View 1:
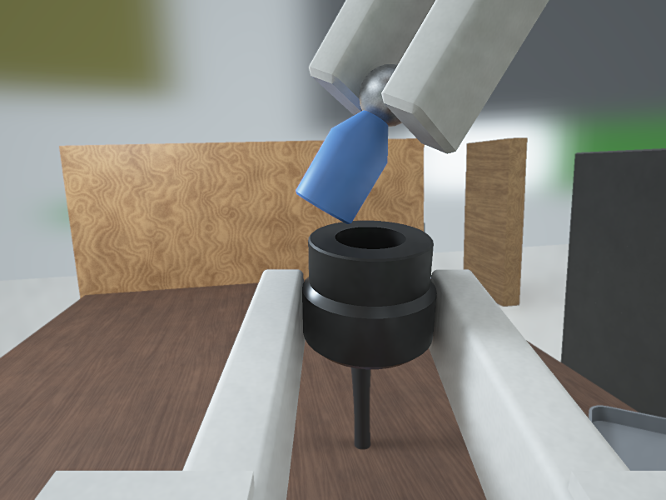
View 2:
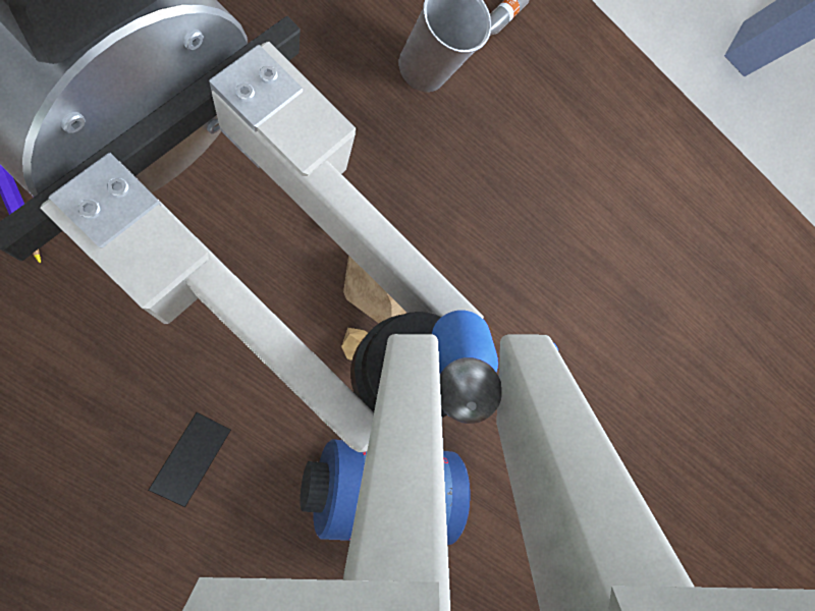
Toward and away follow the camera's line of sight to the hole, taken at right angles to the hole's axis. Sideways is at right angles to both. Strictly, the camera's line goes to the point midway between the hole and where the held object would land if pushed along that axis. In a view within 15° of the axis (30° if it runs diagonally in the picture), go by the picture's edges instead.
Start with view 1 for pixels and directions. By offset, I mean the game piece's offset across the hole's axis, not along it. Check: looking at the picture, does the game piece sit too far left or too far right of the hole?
Too far left
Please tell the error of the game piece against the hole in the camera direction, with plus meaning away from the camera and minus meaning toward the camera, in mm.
+1 mm
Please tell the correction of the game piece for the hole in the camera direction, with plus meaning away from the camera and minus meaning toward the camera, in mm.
-1 mm
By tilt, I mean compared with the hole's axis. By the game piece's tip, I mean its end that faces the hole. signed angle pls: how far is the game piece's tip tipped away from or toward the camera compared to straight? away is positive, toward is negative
-14°
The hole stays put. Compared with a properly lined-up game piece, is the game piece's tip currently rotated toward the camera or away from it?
The tip is rotated 14° toward the camera.
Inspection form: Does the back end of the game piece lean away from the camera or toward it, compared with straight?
The back end leans 14° away from the camera.
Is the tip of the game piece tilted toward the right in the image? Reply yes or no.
no
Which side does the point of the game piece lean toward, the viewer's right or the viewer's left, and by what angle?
The viewer's left, 30°
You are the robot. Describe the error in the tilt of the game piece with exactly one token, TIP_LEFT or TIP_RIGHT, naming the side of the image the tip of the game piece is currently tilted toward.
TIP_LEFT
